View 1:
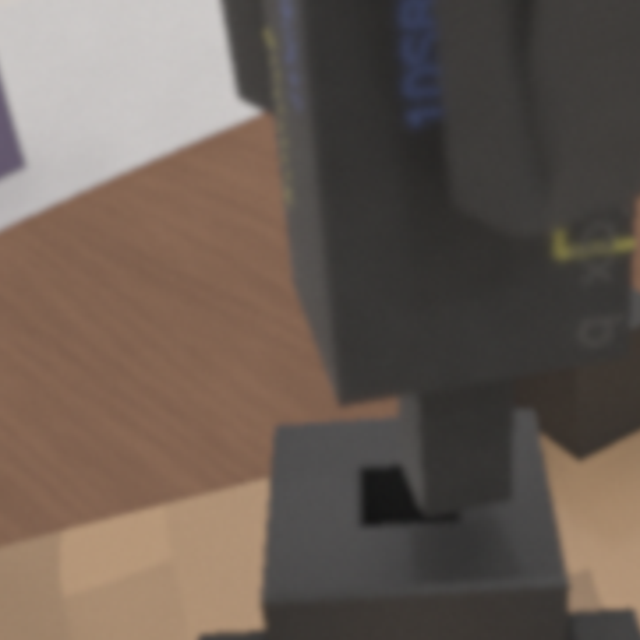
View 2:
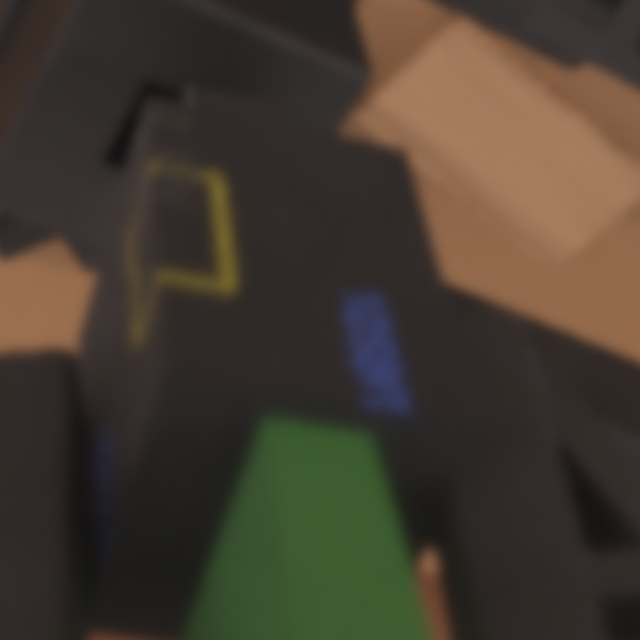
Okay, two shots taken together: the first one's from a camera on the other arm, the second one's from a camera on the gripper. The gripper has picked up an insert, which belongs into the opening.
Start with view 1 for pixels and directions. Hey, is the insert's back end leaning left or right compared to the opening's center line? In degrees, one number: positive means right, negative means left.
0
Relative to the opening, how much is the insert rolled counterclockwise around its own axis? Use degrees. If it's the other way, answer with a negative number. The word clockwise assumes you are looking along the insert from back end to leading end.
12
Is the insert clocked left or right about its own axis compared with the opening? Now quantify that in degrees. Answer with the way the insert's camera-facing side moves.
Right, 12°
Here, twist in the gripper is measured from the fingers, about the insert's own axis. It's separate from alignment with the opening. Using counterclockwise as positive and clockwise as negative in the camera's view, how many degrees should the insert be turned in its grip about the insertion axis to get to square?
+19°
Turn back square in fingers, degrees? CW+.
-19°
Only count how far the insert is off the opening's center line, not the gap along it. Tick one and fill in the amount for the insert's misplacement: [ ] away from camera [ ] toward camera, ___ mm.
Toward camera, 1.9 mm
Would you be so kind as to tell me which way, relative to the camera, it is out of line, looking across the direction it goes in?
Toward the camera
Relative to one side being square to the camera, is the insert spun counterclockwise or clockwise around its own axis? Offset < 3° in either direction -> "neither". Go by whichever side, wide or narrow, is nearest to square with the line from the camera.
Counterclockwise
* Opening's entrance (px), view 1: (408, 493)
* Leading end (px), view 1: (456, 483)
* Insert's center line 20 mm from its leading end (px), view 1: (446, 196)
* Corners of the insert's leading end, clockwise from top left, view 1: (401, 466), (486, 450), (513, 501), (424, 519)
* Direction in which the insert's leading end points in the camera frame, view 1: [0.06, 0.76, 0.65]
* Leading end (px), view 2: (223, 132)
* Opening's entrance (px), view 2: (170, 141)
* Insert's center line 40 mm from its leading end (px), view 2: (283, 600)
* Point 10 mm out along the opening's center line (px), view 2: (177, 229)
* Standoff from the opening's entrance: 2.2 mm
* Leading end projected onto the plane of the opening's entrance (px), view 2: (221, 114)
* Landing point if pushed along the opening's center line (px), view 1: (457, 509)
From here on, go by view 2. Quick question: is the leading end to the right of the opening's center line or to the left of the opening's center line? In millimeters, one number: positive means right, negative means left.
3.3
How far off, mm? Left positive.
-3.3 mm
